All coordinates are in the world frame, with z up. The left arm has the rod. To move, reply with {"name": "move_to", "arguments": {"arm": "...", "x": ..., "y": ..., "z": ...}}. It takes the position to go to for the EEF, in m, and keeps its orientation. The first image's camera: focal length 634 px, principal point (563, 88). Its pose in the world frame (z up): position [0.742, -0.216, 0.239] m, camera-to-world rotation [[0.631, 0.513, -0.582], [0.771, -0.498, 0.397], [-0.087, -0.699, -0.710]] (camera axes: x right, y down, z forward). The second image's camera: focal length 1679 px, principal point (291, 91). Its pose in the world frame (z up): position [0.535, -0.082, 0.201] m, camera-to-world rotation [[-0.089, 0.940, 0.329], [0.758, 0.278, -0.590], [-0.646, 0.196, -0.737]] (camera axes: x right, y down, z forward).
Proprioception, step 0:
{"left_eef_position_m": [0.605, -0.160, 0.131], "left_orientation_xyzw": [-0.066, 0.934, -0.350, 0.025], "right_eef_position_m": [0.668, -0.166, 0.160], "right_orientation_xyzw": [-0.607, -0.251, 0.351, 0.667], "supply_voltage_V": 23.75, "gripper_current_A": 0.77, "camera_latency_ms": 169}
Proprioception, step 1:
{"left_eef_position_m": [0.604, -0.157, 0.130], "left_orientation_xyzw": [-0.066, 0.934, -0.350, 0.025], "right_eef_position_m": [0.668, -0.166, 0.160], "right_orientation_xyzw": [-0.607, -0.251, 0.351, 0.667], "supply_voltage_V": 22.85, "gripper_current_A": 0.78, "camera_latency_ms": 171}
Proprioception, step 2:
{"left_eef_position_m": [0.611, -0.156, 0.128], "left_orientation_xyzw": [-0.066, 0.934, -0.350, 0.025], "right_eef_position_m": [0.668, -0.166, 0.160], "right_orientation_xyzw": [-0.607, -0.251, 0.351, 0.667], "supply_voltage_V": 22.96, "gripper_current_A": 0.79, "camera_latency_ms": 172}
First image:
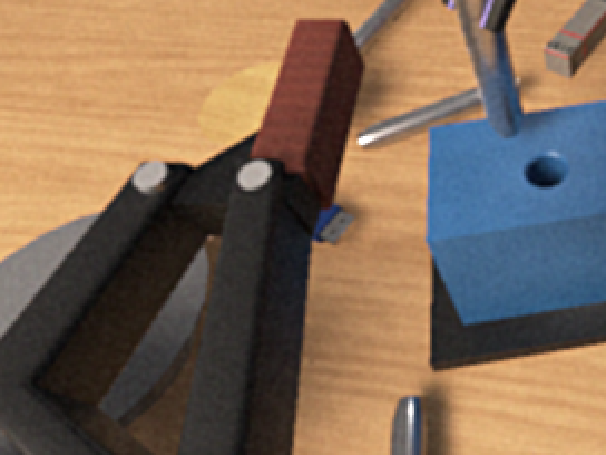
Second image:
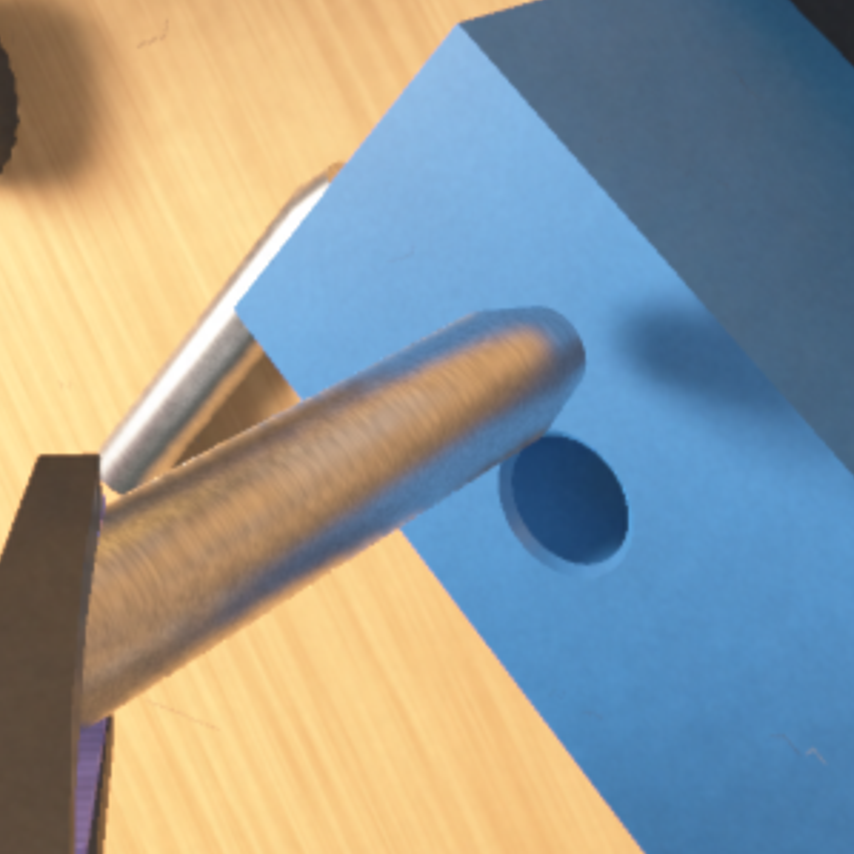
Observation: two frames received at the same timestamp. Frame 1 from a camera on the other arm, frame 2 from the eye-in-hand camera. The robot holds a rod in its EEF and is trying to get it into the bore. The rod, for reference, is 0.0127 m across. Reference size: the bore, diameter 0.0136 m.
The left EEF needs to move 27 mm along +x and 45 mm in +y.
{"name": "move_to", "arguments": {"arm": "left", "x": 0.638, "y": -0.111, "z": 0.128}}
